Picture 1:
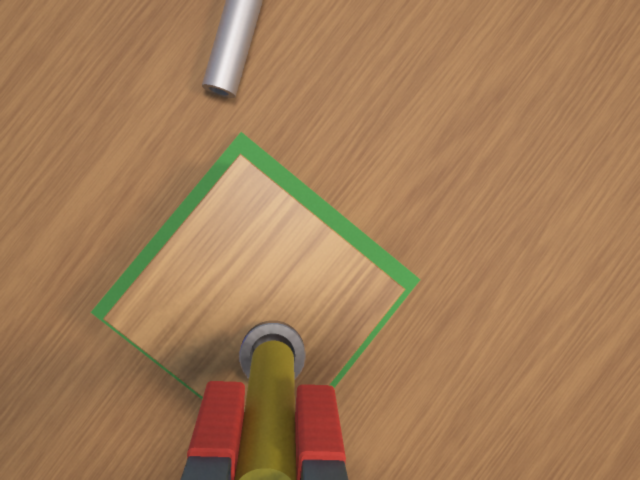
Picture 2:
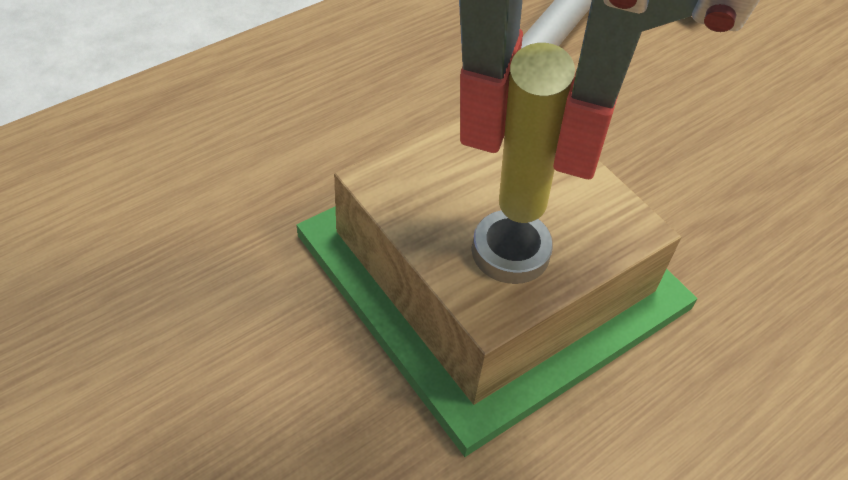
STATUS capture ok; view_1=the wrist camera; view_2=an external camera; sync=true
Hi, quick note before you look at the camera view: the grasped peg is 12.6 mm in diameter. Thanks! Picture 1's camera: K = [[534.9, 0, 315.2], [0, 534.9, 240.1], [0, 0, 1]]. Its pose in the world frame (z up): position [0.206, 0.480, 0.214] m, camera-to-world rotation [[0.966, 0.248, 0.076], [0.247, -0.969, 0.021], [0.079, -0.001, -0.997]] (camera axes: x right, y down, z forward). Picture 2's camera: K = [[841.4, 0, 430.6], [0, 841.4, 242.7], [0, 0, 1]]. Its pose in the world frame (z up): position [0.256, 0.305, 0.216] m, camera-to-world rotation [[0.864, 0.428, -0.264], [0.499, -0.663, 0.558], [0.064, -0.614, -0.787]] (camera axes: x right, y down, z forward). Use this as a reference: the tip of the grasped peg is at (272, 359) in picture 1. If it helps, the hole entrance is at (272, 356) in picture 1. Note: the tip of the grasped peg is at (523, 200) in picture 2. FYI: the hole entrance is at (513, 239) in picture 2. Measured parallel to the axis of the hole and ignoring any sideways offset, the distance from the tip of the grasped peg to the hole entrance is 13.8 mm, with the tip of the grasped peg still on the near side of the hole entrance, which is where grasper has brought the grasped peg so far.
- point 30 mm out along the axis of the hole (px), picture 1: (272, 379)
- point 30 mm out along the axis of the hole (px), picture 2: (531, 162)
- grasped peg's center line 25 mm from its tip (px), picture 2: (530, 151)
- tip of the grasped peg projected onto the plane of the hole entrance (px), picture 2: (515, 234)
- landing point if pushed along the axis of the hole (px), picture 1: (272, 350)

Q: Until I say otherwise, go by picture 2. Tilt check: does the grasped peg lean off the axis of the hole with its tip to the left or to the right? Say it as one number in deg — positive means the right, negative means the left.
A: 2

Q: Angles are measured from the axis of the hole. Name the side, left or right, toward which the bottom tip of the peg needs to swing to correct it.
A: left

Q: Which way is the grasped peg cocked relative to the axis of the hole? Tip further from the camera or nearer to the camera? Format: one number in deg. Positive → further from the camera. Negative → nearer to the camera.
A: 15

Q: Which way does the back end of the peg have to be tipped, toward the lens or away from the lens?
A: Away from the lens

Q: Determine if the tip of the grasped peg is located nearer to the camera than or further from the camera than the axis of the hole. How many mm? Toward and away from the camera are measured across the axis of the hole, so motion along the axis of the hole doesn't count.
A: 2 mm further

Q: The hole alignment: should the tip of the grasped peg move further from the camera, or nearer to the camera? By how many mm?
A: 2 mm nearer
